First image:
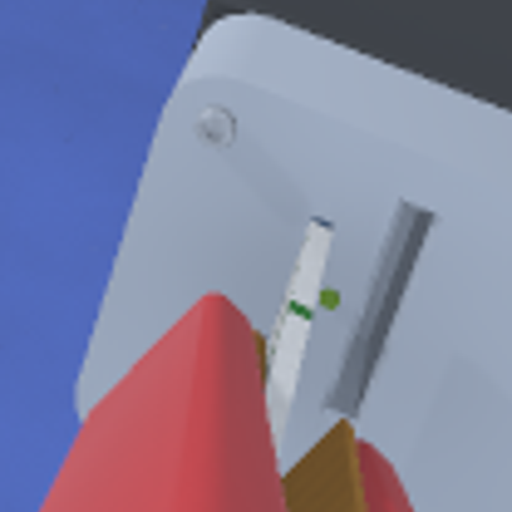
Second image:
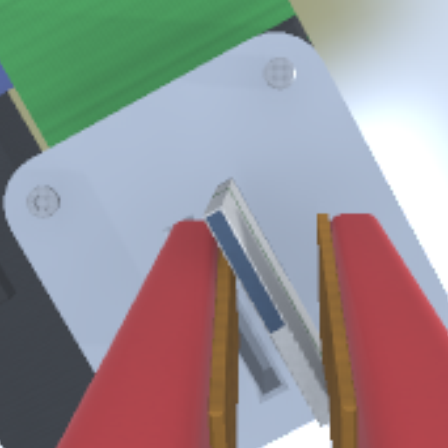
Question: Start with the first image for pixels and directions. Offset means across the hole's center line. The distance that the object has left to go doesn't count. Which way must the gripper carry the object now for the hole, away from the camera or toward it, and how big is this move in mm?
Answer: Toward the camera, 1.9 mm.
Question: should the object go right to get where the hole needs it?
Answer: yes
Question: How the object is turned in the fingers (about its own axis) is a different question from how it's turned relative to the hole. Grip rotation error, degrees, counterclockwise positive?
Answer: +26°
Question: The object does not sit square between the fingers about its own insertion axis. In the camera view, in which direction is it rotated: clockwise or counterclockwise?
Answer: Counterclockwise
